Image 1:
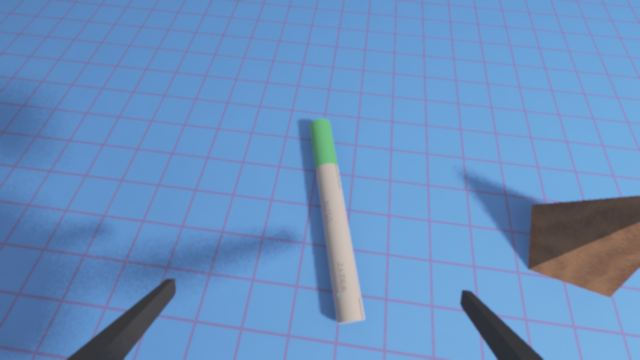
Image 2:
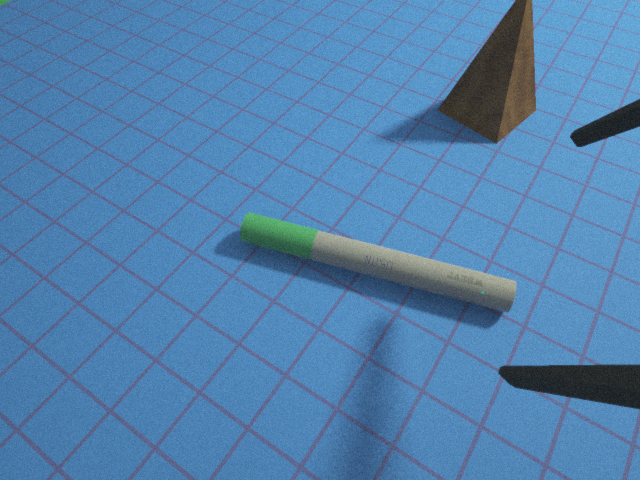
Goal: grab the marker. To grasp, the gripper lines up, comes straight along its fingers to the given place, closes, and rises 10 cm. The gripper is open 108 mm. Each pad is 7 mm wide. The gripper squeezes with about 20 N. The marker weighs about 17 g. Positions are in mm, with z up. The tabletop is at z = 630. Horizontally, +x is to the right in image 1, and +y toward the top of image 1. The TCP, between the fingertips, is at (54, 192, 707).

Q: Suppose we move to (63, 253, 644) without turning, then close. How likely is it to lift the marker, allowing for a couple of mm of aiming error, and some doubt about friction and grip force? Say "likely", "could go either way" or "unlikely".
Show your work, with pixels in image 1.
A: Open fingertips: (248, 204) and (415, 210)
Their height above the table: 14 mm
Way in: clear.
The fingers overlap it by 5 mm from their tips.
They meet a corner or a slope.
That's too steep for friction to hold.
Answer: unlikely

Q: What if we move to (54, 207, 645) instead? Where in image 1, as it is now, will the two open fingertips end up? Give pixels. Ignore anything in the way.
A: (223, 276) and (411, 284)

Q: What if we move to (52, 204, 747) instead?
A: (120, 215) and (503, 230)

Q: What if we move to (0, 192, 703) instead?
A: (38, 286) and (316, 297)

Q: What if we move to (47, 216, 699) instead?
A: (178, 230) and (425, 239)

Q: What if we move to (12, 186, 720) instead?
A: (27, 295) and (354, 308)
